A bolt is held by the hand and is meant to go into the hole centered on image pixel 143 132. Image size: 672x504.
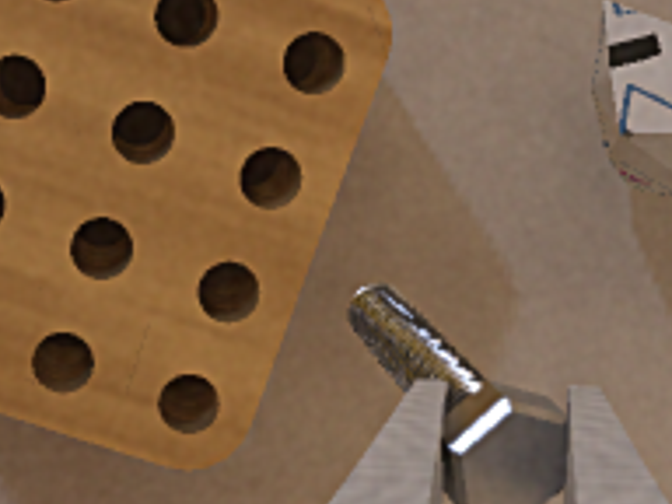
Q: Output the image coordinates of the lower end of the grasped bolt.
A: (376, 310)

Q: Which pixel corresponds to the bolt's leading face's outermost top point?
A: (376, 282)

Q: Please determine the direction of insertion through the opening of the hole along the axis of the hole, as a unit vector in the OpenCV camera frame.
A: [-0.24, -0.21, 0.95]

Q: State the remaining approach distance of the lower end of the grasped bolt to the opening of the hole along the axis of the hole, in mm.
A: Unclear when looking along the axis: roughly 11 to 34 mm. A side view would settle it.

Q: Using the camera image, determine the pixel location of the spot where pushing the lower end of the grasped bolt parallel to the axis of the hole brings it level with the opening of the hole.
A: (341, 272)

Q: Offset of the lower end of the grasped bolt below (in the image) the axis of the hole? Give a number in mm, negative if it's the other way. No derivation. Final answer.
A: 21.5

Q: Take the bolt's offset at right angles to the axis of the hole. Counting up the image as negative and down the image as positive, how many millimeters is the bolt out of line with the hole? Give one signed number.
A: +21.5 mm

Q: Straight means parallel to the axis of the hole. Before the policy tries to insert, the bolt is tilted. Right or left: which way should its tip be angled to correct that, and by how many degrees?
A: Right, 5.8 degrees

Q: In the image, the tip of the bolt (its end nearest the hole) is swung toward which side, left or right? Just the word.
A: left

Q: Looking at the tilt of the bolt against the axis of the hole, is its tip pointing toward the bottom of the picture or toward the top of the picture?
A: Up

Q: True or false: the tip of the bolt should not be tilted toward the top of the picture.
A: True

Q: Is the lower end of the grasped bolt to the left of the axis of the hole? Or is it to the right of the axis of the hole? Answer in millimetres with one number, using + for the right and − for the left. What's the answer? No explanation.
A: 28.4

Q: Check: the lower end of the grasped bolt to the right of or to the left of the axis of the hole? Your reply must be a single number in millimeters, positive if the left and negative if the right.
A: -28.4
